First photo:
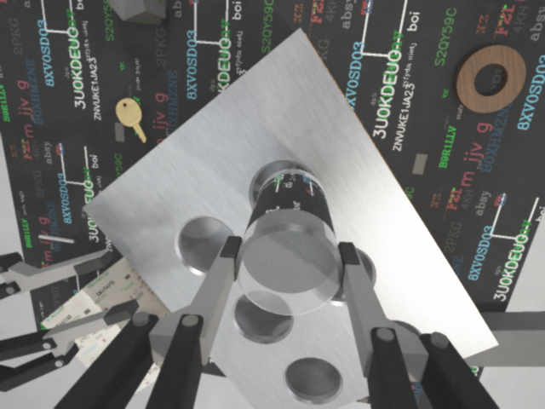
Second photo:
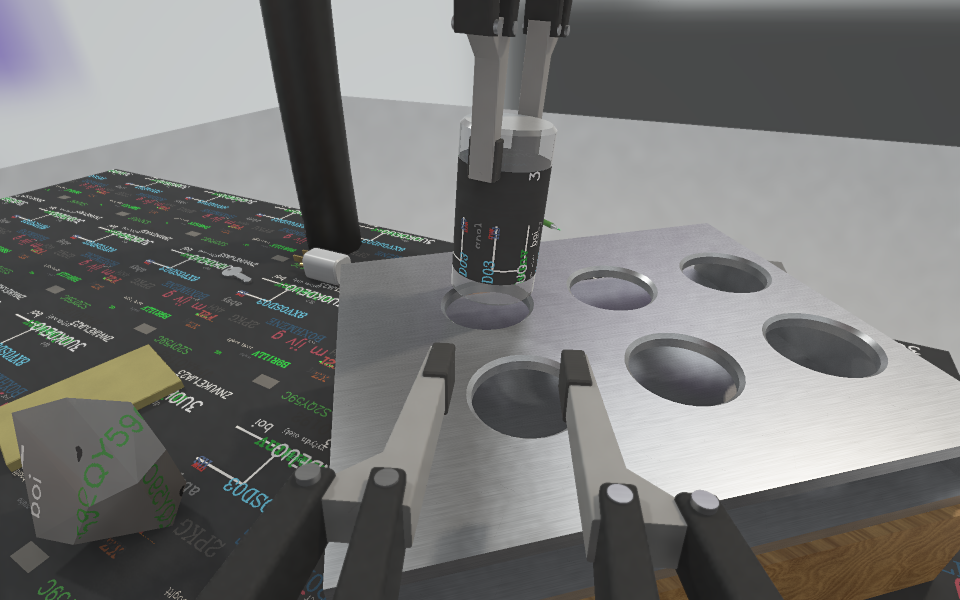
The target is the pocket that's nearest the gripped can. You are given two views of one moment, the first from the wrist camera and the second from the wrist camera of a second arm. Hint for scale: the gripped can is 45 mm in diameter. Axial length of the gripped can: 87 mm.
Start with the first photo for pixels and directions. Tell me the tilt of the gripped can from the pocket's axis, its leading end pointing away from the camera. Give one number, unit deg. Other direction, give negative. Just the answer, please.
-3
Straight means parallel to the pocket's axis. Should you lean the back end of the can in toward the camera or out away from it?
toward
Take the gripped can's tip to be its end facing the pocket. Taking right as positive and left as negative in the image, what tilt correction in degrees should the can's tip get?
5°
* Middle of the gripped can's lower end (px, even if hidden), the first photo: [291, 200]
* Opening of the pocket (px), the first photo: [284, 196]
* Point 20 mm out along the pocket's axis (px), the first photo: [281, 204]
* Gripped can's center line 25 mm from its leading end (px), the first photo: [291, 215]
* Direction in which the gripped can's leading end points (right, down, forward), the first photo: [0.07, -0.38, 0.92]
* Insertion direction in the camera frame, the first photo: [0.13, -0.30, 0.94]
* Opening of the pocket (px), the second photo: [487, 302]
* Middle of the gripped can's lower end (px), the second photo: [492, 286]
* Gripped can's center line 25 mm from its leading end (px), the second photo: [496, 244]
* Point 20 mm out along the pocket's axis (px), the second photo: [486, 270]
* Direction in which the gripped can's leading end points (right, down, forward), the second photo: [-0.08, 0.86, 0.50]
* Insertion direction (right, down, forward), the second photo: [0.02, 0.85, 0.52]
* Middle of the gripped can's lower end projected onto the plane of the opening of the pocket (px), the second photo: [492, 297]
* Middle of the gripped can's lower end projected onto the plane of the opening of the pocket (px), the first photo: [292, 197]
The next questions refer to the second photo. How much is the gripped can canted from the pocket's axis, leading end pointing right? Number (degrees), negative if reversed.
-6
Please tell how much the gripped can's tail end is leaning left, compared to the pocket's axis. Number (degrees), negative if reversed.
-6
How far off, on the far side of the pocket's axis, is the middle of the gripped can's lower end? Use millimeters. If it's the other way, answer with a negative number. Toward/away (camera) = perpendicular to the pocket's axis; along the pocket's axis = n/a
5.1
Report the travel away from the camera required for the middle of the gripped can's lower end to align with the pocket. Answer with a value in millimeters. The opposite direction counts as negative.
-5.1
